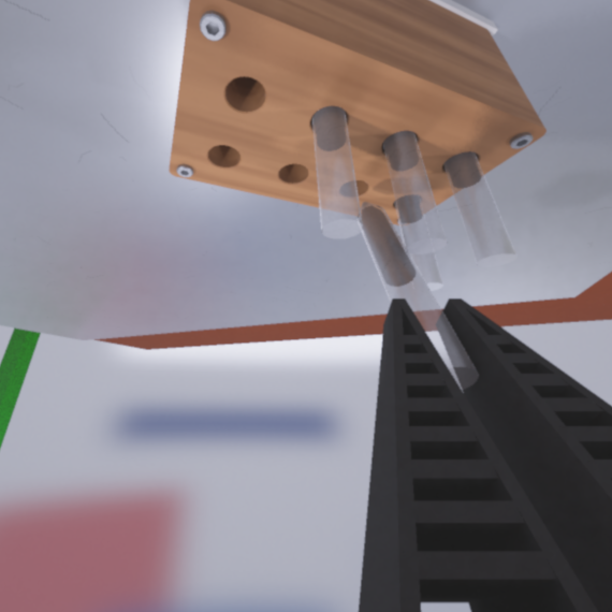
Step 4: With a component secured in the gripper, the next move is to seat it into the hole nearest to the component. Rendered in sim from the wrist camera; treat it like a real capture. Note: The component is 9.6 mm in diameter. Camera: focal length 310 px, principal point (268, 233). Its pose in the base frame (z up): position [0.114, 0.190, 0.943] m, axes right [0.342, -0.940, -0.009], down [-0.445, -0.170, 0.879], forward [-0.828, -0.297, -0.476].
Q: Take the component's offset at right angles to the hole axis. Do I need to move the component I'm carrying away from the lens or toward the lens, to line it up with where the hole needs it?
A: I need to move it away from the lens.

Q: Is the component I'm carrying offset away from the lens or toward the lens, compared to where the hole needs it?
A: It's offset toward the lens.

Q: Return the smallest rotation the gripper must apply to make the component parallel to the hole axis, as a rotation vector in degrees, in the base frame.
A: [8, -24, 0]

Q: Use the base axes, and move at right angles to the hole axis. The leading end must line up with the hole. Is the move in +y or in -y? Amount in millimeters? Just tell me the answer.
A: +y, 0.6 mm

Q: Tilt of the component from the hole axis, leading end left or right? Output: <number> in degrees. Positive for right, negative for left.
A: -9

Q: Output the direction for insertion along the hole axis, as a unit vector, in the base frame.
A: [0.00, 0.00, -1.00]

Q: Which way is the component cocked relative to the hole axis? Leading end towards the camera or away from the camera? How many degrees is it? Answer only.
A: Away, 24 degrees

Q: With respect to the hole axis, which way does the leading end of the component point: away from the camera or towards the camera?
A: Away

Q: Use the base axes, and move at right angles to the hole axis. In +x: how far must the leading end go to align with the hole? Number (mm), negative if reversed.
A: -4.1

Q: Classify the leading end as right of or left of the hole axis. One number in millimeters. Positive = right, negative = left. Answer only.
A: +3.1

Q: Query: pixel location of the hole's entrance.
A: (354, 189)

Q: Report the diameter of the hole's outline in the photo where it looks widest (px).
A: 30 px

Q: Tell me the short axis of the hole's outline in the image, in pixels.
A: 16 px

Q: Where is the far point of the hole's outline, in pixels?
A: (355, 197)

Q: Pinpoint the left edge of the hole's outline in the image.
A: (339, 192)

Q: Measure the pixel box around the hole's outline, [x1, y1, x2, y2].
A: [339, 180, 368, 197]

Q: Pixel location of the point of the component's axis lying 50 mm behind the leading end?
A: (419, 315)

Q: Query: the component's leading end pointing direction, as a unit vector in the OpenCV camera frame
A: [0.00, -0.59, 0.81]

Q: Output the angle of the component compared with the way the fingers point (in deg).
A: 0 degrees

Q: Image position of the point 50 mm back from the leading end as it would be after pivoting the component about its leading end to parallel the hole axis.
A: (389, 351)

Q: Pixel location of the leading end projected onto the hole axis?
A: (357, 209)

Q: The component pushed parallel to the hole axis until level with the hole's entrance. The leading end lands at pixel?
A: (361, 183)
